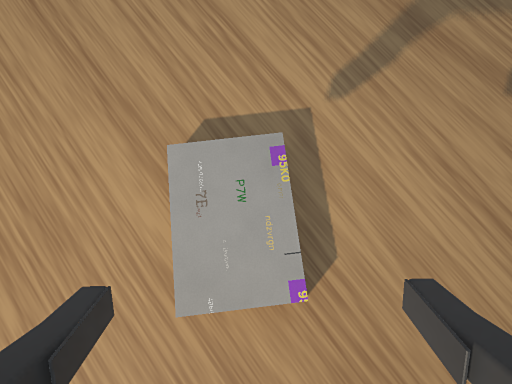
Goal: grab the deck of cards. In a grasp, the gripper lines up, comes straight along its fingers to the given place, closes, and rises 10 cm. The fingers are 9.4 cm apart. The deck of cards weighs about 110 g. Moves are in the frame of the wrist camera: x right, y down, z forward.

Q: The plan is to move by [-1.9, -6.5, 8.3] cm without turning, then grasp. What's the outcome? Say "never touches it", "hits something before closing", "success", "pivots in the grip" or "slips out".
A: never touches it
